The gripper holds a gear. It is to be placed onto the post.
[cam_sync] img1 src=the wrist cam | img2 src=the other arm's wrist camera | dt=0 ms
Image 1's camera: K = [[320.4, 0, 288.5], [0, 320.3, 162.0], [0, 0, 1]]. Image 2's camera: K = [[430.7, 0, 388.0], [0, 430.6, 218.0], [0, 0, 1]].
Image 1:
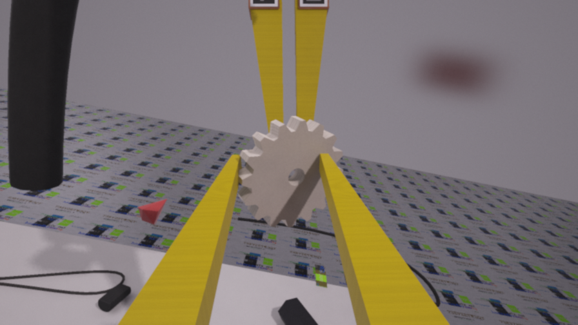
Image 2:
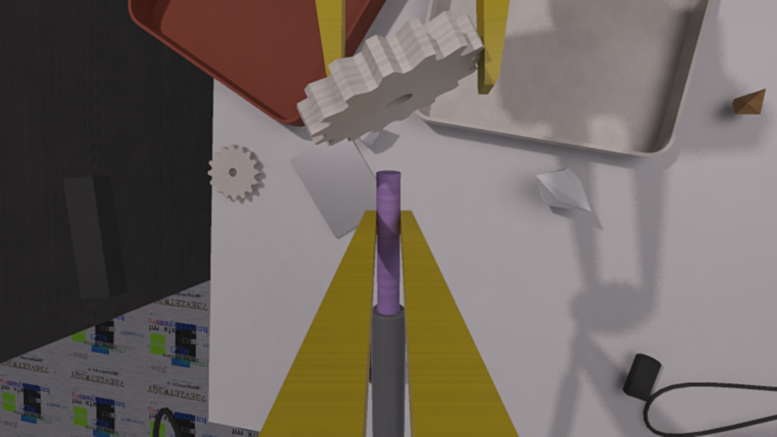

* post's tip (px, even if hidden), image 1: (292, 199)
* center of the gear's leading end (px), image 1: (287, 170)
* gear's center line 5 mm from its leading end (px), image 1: (293, 174)
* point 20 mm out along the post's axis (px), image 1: (293, 209)
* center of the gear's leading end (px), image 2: (398, 101)
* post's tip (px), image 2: (388, 172)
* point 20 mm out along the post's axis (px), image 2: (388, 103)
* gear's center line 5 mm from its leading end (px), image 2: (389, 83)
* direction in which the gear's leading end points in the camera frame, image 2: [0.44, 0.90, 0.00]
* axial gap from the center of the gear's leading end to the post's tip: 21 mm
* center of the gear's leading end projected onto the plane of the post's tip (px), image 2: (398, 184)
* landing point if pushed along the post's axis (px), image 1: (286, 165)
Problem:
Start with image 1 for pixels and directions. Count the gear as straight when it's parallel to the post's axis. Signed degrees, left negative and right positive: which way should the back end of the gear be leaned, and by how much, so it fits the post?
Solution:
-25.9°
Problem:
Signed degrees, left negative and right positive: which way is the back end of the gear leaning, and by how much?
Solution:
+25.9°
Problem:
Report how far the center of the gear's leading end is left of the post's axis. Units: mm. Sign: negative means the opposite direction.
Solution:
3
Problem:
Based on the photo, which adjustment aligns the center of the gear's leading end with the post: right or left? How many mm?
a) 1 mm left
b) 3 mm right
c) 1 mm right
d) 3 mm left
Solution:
b
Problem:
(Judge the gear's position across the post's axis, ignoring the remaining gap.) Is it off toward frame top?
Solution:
Yes
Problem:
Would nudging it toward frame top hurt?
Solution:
Yes
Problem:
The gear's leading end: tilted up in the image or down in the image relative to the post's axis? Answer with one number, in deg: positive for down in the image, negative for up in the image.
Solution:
-15.0
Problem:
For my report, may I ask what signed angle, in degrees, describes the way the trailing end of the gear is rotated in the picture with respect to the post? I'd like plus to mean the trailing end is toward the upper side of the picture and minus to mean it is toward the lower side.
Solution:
-15.0°
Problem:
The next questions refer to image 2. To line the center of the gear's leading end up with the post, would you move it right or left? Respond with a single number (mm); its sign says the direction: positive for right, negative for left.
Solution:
-3
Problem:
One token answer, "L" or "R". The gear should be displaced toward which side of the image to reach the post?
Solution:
L
